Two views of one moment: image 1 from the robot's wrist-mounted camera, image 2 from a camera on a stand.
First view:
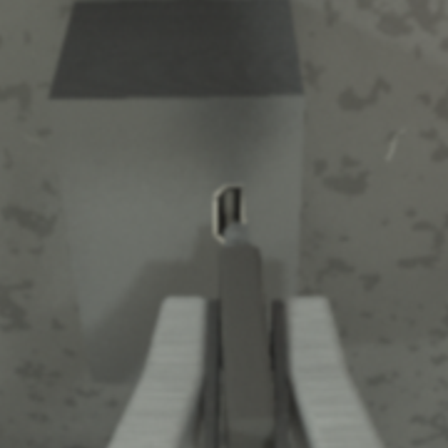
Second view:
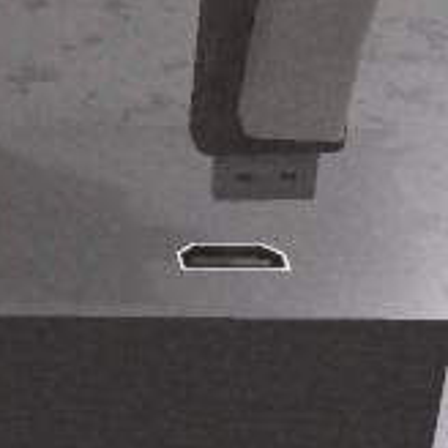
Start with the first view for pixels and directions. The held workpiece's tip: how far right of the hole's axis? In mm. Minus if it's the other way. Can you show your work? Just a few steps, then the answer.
Tip at [236, 248], hole at [229, 215]
Gap along the axis ≈ 12.3 mm
Pushed straight in, it lands at [235, 206]
Its miss has a component of 6.2 px right
Scale that way ≈ 5.09 px/mm
Offset = 6.2 / 5.09 = 1.2 mm
So: 1.2

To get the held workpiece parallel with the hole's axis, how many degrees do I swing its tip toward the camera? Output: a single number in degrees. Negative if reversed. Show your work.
If it were straight, the held workpiece would be seen about 43° from end-on
It's seen about 45° from end-on
Its tail end leans 45 - 43 = 2° away from the camera, so its tip points toward the camera
So: -2

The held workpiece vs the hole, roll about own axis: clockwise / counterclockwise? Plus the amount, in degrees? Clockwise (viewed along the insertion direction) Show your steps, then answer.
Across its tip, its midline runs from [224, 249] to [248, 248]
Matched to the hole, that would run from [224, 249] to [248, 248]
So it's rolled about 0°
So: 0°

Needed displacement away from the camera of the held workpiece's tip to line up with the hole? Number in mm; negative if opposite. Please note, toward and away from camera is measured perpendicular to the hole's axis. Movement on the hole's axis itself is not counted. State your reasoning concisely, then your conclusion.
The first view: tip at [236, 248], hole at [229, 215]
The second view: tip at [260, 191], hole at [231, 256]
Let g be the gap along the axis, d the offset away from the first view's camera, and s the offset to the right in the first view
s ≈ 1.2 mm
In the first view it looks 6.2 mm out along the axis: 0.65 g + 0.76 d = 6.2
In the second view it looks 9.7 mm out along the axis: 0.81 g - 0.17 d - 0.56 s = 9.7
Solving: g = 12.3 mm, d = -2.4 mm
So: 2.4
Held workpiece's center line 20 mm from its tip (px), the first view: [242, 330]
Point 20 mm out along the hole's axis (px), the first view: [231, 286]
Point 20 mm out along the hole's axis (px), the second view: [247, 141]
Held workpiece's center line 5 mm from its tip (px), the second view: [263, 163]
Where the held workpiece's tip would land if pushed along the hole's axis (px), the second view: [250, 262]

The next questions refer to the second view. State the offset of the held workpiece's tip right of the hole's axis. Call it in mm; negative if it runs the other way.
2.7

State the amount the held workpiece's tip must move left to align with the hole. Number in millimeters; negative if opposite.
2.7
